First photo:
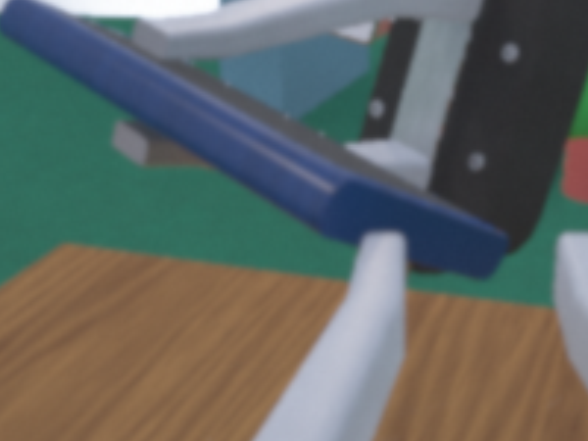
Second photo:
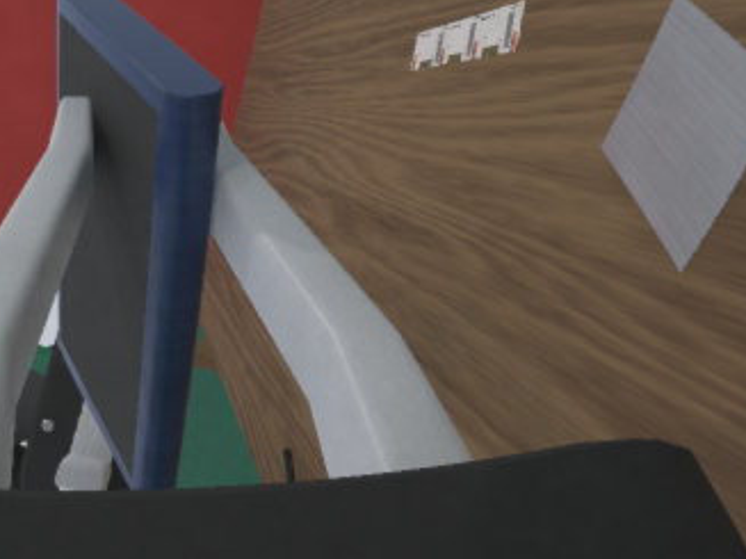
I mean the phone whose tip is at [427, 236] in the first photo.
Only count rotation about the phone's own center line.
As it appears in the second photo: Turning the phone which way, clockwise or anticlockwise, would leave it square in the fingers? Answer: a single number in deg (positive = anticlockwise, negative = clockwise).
-19

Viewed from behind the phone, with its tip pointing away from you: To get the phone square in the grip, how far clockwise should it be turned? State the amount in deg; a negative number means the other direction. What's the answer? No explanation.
19
